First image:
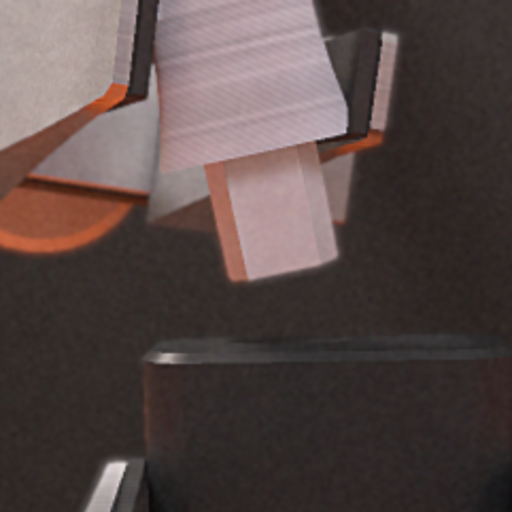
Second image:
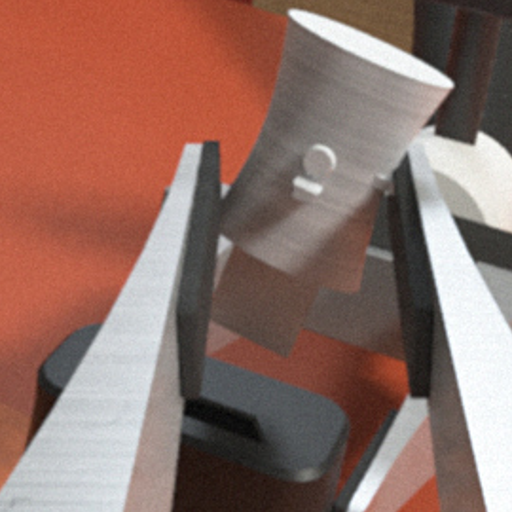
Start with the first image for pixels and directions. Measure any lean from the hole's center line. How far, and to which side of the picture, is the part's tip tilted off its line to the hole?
11° to the right
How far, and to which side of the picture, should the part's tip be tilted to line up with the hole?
11° to the left
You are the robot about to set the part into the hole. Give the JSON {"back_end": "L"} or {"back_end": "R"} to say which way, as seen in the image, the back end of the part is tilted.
{"back_end": "L"}
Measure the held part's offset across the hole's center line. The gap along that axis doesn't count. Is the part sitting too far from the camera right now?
No
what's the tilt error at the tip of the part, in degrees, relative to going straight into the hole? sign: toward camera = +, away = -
-3°
